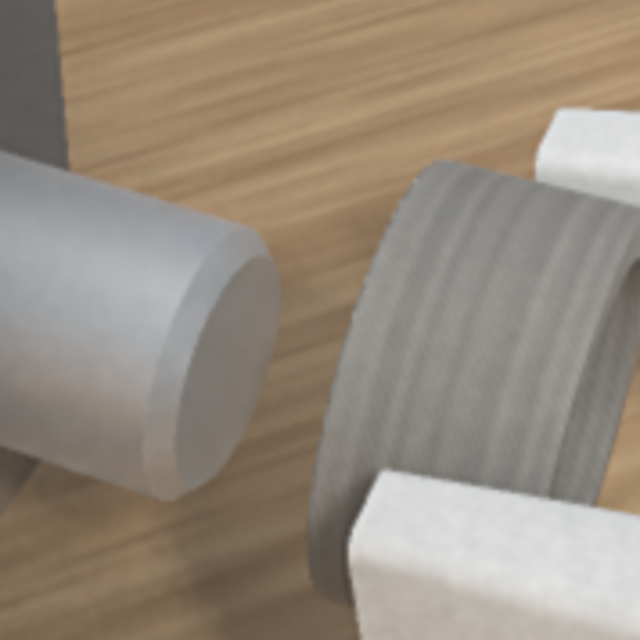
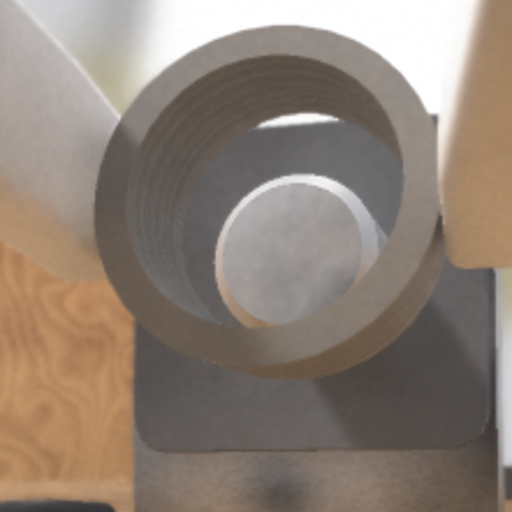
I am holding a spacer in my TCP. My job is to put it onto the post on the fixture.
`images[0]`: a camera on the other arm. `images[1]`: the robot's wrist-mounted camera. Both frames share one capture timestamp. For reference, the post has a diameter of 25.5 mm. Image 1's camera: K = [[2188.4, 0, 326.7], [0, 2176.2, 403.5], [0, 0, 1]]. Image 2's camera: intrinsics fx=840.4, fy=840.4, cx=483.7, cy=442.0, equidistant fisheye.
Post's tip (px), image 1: [229, 371]
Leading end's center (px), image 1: [386, 380]
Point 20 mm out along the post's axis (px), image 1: [440, 440]
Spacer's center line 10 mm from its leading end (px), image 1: [495, 410]
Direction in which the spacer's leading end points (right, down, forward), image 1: [-0.94, -0.26, 0.23]
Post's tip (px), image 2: [290, 252]
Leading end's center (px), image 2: [296, 227]
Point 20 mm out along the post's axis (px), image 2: [245, 217]
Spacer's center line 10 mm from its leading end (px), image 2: [277, 206]
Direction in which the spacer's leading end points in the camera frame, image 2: [0.00, 0.00, 1.00]
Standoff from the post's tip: 13 mm
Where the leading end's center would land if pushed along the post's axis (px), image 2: [320, 249]
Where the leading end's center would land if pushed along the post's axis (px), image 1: [251, 337]
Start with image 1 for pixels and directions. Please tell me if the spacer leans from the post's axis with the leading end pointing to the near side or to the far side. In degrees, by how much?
2° to the near side
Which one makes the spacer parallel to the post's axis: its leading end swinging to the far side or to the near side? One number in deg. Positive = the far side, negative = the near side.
2
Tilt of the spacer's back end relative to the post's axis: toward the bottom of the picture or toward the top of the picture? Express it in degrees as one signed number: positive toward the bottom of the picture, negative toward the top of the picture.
-2
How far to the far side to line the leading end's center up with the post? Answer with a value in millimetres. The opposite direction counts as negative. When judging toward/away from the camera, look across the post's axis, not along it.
-3
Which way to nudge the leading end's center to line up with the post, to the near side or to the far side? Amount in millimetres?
3 mm to the near side
